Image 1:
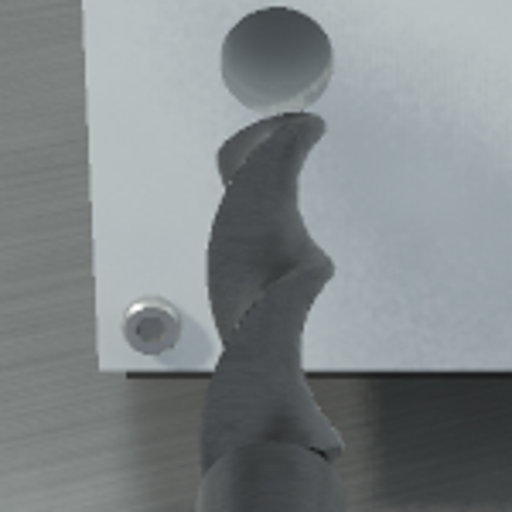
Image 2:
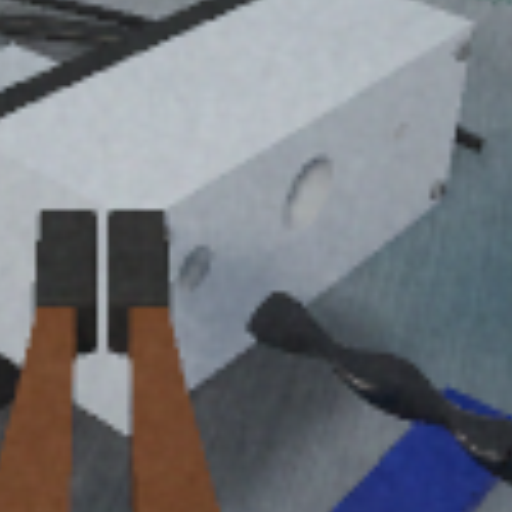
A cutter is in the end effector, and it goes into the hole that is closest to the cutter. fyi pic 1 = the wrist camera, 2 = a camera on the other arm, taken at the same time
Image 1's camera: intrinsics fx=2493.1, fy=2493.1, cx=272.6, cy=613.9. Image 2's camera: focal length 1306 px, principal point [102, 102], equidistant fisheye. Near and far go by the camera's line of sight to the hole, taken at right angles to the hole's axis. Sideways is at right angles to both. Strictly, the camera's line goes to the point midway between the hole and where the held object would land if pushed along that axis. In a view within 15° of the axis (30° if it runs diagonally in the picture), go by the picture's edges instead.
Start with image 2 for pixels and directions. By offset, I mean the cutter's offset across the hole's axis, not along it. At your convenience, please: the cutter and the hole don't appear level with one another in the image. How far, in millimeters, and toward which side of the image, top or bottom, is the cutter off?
Toward the bottom, 0.7 mm
